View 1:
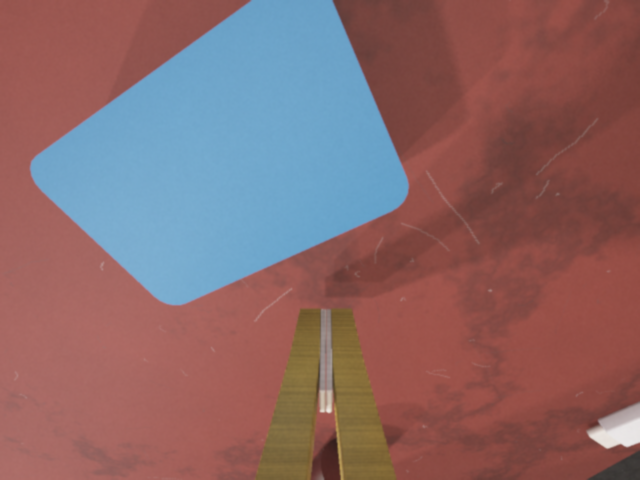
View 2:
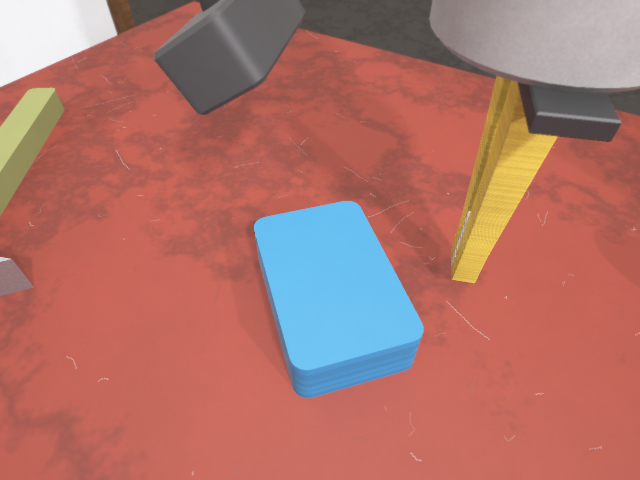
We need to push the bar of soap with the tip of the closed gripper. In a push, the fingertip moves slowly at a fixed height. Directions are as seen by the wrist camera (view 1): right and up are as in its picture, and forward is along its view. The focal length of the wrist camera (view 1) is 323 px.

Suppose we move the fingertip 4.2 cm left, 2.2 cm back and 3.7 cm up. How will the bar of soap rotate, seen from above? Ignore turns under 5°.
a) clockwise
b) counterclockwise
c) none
a
